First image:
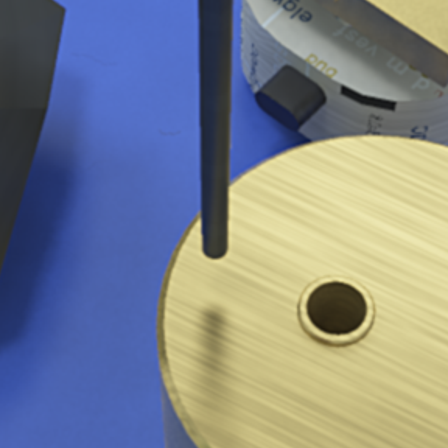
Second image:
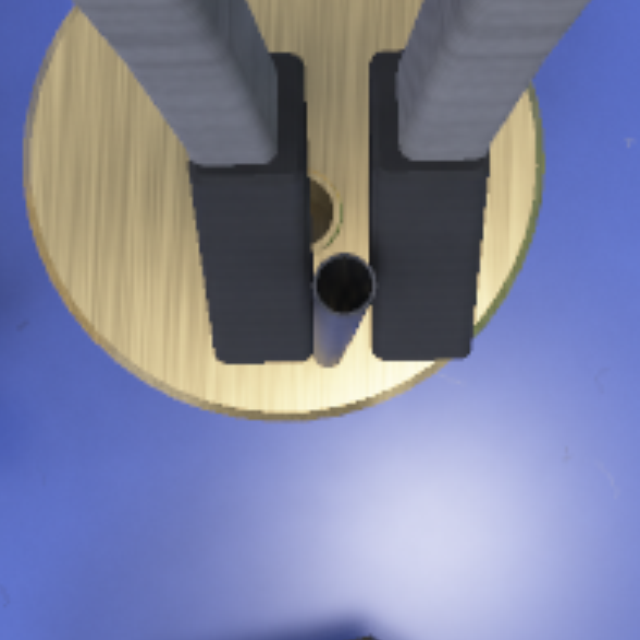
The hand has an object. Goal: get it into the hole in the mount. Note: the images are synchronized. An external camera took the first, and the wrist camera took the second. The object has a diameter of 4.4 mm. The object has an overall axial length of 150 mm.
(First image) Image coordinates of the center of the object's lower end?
[214, 247]

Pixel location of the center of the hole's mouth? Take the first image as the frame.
[336, 308]

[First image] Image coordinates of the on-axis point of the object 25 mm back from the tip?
[215, 160]

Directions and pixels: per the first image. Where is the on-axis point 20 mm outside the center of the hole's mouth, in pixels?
[348, 247]

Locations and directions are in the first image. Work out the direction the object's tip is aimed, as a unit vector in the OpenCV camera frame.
[-0.01, 0.41, 0.91]

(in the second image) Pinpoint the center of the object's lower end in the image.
[328, 352]

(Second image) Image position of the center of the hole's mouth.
[298, 212]

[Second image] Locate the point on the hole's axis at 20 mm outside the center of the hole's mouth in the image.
[297, 197]

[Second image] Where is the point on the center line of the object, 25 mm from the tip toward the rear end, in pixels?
[329, 346]

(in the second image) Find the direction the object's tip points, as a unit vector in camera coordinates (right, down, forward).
[0.01, 0.07, 1.00]

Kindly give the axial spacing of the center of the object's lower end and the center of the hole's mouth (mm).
10.3 mm

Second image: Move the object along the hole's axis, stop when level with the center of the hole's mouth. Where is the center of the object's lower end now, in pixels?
[327, 354]

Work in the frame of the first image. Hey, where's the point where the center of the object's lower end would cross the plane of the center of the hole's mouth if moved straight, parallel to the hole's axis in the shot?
[214, 279]

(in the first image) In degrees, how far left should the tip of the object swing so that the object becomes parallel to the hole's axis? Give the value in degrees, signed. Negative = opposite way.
0.2

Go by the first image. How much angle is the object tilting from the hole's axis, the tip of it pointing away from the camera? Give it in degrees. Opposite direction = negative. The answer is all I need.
0.1

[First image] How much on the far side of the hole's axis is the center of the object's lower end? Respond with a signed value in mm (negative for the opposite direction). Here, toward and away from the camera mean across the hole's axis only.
3.4
